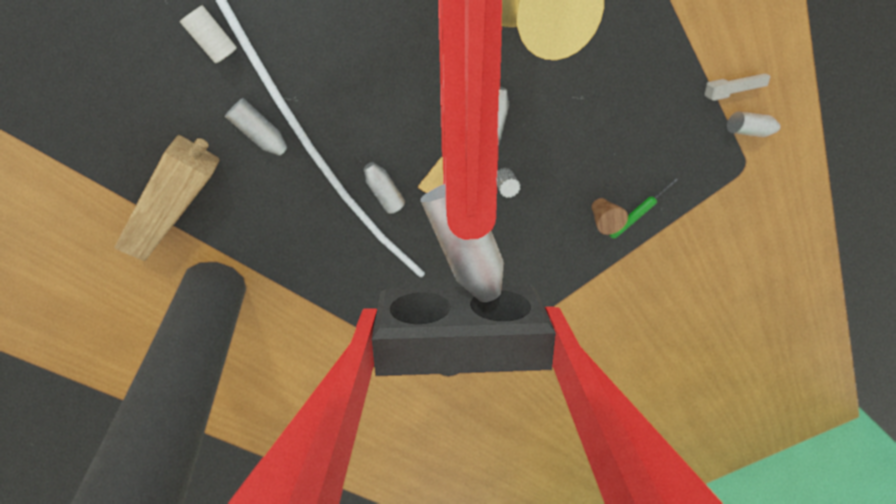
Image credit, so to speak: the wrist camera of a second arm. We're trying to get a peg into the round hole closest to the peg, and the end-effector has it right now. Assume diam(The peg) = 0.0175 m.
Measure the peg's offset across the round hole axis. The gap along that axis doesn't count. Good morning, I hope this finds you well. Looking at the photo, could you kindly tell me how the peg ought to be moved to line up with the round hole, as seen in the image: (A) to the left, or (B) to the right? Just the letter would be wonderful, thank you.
B
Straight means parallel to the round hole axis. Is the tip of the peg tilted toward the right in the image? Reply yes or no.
yes
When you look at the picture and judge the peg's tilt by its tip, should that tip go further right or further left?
The tip should go further left.
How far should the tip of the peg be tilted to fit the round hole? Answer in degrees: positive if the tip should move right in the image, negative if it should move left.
-21.9°
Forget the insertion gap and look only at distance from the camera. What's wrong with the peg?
Too far from the camera.
